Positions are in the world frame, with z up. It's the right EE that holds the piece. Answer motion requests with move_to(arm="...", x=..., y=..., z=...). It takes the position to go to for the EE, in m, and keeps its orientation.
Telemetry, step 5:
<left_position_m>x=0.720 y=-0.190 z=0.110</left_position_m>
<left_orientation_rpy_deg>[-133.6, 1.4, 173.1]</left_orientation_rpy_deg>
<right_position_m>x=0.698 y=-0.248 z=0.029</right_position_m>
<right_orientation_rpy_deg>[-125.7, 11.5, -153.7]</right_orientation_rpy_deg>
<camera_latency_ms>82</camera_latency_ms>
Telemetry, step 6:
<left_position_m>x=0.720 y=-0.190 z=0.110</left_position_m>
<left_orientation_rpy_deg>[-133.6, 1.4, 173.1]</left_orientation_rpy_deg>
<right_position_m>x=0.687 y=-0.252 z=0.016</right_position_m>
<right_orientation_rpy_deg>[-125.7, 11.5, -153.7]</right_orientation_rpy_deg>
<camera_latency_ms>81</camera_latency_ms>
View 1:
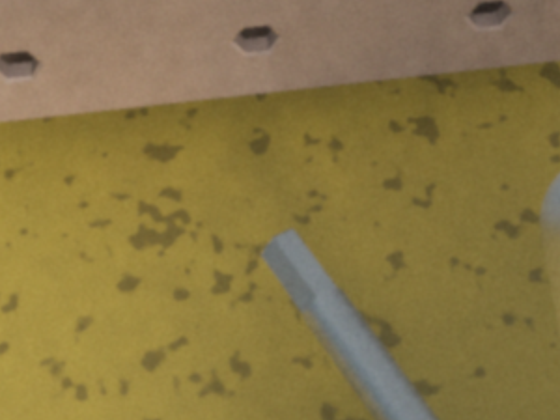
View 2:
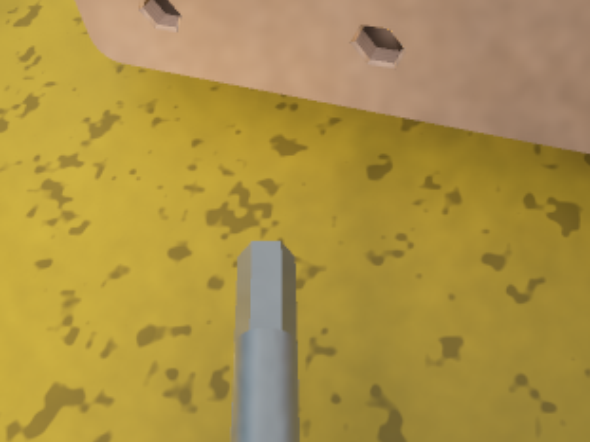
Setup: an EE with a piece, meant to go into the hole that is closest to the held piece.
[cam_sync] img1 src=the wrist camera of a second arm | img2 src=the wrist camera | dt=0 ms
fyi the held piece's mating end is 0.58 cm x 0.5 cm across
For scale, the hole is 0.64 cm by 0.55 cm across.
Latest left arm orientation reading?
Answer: [-133.6, 1.4, 173.1]
